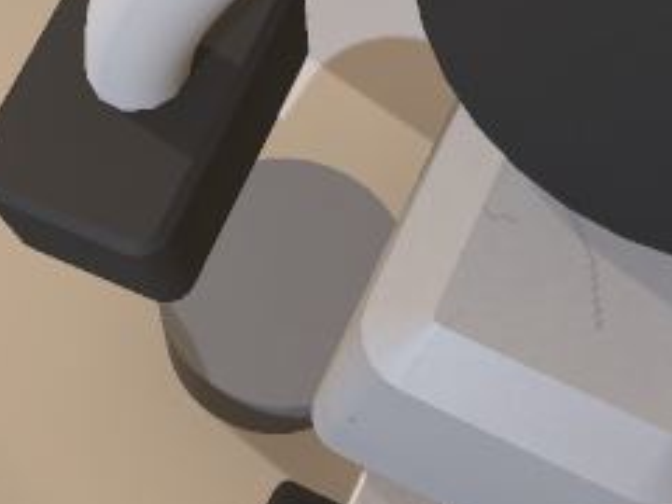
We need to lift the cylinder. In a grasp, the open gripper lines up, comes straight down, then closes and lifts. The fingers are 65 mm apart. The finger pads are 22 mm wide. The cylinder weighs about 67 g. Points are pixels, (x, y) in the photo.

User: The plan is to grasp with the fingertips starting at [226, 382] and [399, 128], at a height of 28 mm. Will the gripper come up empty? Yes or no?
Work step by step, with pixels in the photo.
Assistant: Way in: a finger hits the cylinder at [174, 345].
Answer: Yes
